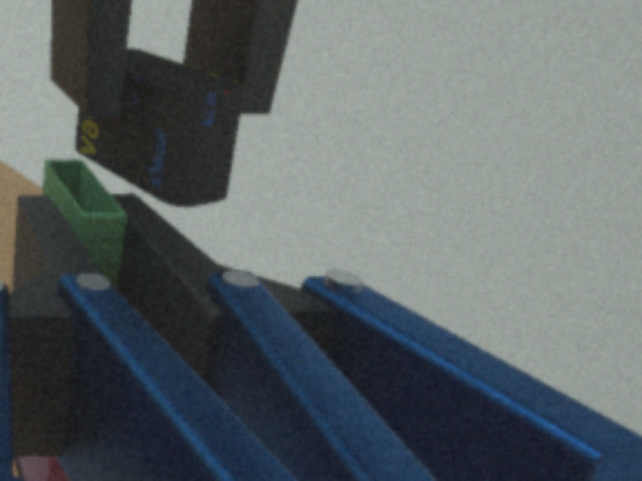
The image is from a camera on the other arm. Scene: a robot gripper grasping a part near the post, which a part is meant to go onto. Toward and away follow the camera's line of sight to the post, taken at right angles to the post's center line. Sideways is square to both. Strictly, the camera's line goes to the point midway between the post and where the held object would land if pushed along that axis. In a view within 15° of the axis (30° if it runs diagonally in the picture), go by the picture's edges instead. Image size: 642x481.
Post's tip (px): x=82, y=185
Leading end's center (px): x=144, y=171
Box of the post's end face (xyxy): [43, 158, 128, 217]
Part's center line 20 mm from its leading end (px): x=157, y=72
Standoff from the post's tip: 0.4 mm
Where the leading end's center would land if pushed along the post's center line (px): x=144, y=173
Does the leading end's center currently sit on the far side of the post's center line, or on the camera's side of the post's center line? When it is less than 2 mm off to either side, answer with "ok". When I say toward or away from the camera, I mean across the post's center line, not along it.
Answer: Far side
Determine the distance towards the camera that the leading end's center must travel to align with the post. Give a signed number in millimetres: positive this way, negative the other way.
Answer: 10.1
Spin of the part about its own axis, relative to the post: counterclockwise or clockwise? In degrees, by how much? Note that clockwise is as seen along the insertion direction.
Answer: Counterclockwise, 19°
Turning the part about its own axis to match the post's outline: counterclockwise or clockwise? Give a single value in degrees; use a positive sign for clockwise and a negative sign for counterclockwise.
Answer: 19
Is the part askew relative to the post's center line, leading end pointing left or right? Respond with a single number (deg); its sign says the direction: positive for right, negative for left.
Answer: 0
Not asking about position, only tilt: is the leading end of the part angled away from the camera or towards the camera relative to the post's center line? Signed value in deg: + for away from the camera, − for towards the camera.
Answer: 0
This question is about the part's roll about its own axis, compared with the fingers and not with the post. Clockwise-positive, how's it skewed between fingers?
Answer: -19°
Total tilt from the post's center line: 0°
